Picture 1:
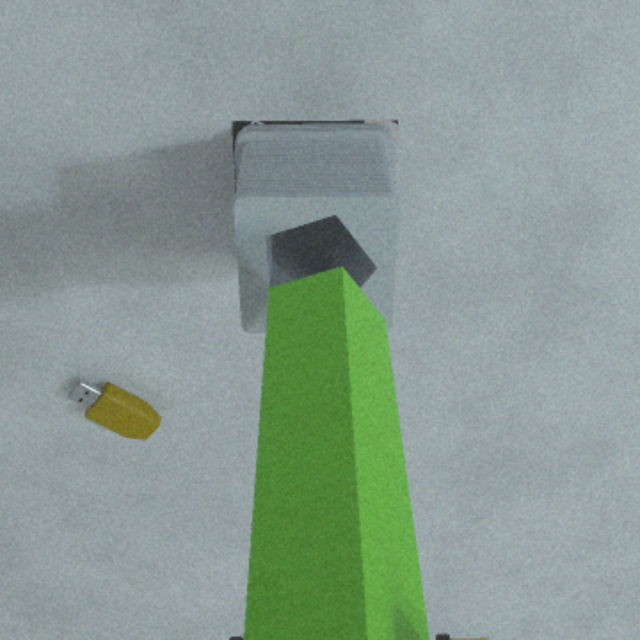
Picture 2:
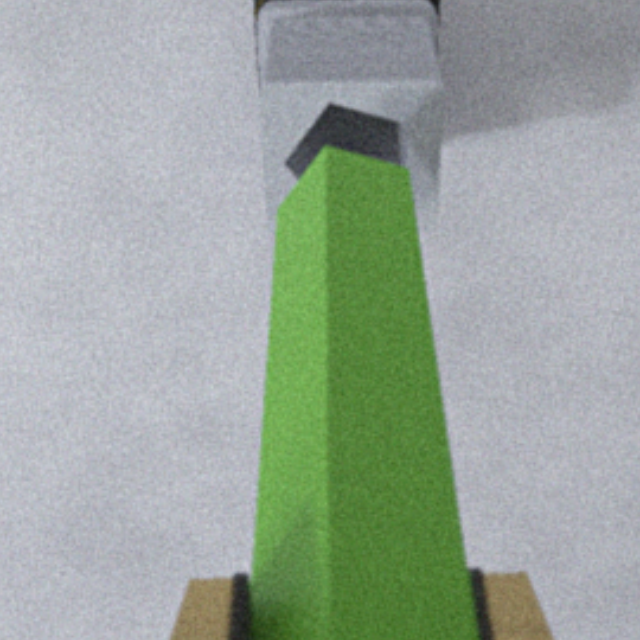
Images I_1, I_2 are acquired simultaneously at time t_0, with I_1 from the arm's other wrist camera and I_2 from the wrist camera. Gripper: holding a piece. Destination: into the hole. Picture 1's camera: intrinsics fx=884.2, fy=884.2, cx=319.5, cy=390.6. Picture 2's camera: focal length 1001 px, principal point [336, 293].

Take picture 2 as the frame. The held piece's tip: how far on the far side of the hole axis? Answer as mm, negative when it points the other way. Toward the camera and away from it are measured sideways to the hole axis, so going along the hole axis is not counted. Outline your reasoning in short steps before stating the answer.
Picture 2: tip at [349, 207], hole at [351, 162]
Picture 1: tip at [321, 320], hole at [316, 268]
Let g be the gap along the axis, d the offset away from picture 2's camera, and s the offset to the right in picture 2
s ≈ -0.8 mm
In picture 2 it looks 7.5 mm out along the axis: 0.47 g + 0.88 d = 7.5
In picture 1 it looks 9.9 mm out along the axis: 0.47 g - 0.88 d + 0.02 s = 9.9
Solving: g = 18.5 mm, d = -1.4 mm
Answer: -1.4
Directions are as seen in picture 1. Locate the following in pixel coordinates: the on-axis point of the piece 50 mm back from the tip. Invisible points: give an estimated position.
[326, 497]
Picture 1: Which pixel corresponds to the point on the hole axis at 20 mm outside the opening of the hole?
[317, 318]
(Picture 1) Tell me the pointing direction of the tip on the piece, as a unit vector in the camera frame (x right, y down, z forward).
[-0.01, -0.58, 0.81]
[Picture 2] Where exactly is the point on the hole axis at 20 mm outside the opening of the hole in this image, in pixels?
[354, 218]
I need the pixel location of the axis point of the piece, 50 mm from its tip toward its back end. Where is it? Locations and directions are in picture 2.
[358, 406]
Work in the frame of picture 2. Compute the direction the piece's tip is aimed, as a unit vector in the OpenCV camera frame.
[-0.01, -0.58, 0.81]
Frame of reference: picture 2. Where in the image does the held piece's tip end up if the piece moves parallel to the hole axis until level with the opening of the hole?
[347, 155]
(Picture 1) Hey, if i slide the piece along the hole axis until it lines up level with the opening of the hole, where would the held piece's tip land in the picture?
[320, 274]
